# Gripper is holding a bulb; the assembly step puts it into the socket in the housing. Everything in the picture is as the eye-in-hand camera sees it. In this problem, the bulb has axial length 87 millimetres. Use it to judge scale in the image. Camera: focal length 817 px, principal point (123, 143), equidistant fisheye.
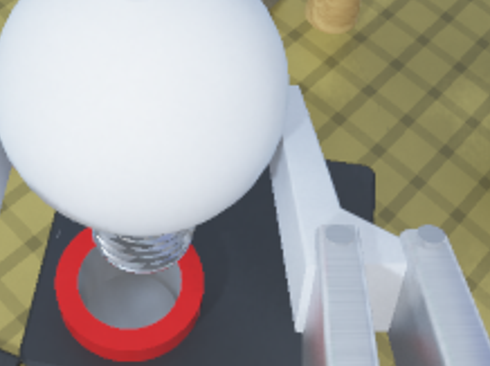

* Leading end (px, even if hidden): (143, 229)
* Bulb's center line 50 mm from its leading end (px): (140, 114)
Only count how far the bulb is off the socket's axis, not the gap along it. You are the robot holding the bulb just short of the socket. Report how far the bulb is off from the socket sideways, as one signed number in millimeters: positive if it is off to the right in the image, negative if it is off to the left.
+4 mm
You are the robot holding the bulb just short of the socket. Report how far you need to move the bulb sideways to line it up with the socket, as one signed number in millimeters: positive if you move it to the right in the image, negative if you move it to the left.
-4 mm
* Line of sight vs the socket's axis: 23.7°
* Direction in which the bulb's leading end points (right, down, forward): [0.03, 0.55, 0.84]
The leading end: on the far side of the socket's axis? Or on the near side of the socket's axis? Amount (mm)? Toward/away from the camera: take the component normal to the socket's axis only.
Far side, 8 mm
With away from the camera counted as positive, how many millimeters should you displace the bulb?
-8 mm
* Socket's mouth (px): (129, 280)
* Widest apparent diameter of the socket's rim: 104 px
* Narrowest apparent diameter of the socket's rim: 94 px
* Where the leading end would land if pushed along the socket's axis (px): (143, 252)
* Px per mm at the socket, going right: 3.8
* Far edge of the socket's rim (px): (127, 234)
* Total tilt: 0.0°
